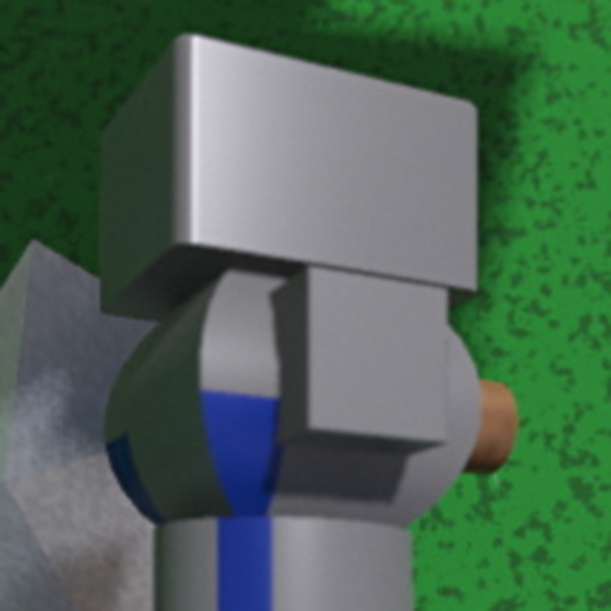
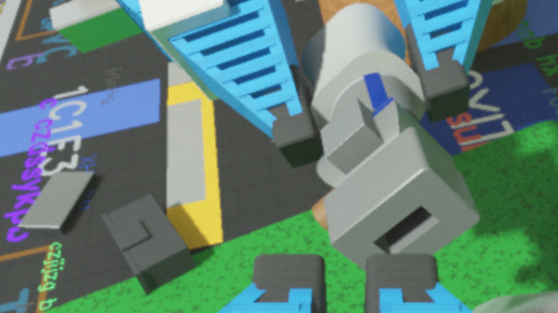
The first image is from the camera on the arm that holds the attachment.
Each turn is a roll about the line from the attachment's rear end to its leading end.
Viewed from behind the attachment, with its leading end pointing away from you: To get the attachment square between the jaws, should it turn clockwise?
no
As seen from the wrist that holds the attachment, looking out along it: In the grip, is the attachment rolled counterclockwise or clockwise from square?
clockwise
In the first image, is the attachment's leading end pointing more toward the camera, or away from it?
away
